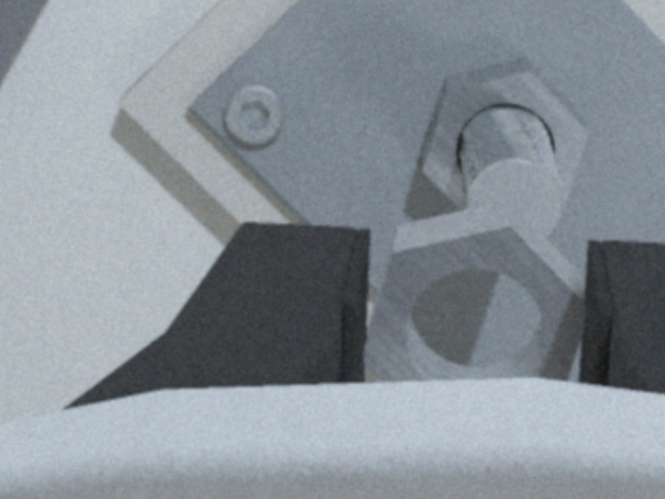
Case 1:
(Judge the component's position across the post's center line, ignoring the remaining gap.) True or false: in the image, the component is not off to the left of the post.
False

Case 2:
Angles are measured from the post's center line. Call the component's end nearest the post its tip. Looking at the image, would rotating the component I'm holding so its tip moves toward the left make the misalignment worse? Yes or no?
No

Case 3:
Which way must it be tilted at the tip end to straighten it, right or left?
left

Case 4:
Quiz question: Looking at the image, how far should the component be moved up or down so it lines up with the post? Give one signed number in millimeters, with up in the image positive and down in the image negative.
-1.7 mm
